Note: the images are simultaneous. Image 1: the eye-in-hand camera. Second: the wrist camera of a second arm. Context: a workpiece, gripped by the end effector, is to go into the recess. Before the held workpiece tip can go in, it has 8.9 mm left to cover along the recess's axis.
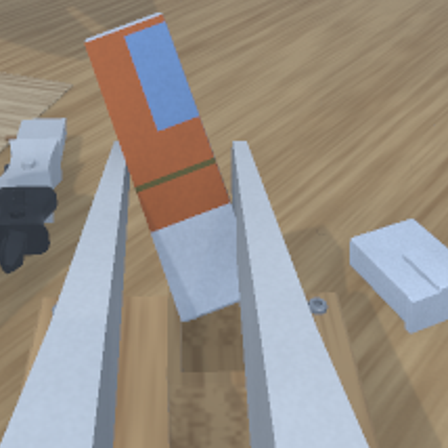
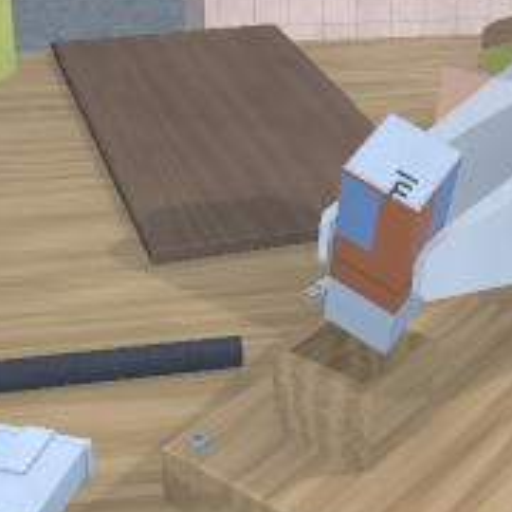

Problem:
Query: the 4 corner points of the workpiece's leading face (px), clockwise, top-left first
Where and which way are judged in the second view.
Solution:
x=364, y=270, x=420, y=304, x=384, y=352, x=327, y=317

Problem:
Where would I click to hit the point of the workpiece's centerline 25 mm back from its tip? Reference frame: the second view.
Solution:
x=387, y=243

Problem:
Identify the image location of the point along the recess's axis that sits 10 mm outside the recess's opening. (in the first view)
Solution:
x=235, y=282

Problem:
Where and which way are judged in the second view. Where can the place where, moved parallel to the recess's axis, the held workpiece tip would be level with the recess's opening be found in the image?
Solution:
x=372, y=347

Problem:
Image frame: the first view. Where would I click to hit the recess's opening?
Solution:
x=235, y=327

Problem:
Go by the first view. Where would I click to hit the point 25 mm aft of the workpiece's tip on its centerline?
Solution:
x=173, y=161

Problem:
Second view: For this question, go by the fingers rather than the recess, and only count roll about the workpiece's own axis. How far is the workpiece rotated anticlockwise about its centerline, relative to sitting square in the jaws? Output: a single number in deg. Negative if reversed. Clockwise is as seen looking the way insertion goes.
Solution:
0

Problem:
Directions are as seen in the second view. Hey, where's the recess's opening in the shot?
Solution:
x=356, y=346

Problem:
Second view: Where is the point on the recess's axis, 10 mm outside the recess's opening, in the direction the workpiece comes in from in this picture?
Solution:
x=358, y=304

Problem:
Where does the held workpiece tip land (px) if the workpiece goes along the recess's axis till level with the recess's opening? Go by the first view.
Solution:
x=220, y=334

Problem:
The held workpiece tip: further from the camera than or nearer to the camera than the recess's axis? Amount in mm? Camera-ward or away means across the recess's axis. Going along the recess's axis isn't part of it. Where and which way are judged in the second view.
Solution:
0.2 mm nearer

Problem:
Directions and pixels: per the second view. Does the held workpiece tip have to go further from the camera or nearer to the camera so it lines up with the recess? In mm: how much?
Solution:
0.2 mm further

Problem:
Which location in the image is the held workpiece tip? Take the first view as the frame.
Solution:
x=220, y=294

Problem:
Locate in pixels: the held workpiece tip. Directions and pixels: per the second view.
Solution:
x=374, y=310

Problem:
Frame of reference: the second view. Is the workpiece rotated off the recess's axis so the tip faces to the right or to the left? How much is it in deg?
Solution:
4° left

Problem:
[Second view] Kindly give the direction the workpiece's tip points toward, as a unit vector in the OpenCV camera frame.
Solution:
[-0.08, 0.55, 0.83]

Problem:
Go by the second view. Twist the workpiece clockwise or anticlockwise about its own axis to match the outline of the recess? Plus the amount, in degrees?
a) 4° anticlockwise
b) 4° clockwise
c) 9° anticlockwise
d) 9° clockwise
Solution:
b

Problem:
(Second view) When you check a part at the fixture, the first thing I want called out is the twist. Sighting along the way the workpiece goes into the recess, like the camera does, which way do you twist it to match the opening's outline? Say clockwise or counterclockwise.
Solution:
clockwise

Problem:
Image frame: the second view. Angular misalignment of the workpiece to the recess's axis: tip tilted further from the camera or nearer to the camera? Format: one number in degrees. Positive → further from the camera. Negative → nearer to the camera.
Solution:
29

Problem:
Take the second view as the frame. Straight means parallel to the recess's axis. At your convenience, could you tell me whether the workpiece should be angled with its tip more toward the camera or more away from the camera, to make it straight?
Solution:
Toward

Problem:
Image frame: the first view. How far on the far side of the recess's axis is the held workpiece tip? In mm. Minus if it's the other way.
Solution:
-1.9
